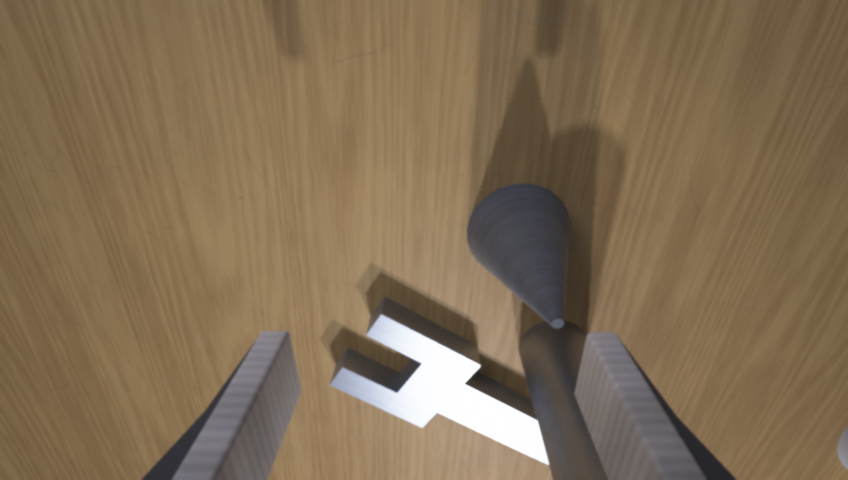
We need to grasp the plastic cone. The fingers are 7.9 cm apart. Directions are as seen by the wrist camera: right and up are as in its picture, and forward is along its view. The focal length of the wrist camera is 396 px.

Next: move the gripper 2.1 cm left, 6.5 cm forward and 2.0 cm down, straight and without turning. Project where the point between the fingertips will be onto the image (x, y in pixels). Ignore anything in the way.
(383, 362)

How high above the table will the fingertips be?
3.2 cm

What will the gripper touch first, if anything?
Nothing

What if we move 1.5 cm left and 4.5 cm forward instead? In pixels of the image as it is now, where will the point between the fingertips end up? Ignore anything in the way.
(394, 327)

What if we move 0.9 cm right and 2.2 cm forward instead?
(461, 342)

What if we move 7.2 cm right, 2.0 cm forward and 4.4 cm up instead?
(653, 212)

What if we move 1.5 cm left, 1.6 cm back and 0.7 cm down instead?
(377, 413)

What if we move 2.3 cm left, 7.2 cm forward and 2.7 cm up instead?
(382, 255)

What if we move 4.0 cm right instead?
(581, 363)

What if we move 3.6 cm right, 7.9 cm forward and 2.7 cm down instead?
(506, 368)

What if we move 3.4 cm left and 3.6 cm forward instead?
(342, 333)
